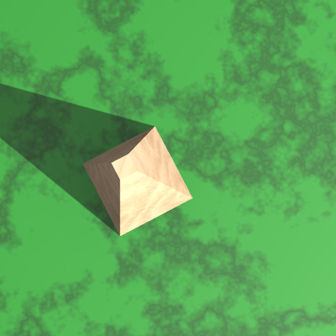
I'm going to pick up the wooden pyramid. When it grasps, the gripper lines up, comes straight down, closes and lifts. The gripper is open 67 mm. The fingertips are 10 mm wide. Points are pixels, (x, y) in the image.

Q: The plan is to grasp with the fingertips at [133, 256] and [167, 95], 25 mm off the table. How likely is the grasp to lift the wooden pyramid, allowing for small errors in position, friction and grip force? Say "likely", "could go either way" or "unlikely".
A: could go either way
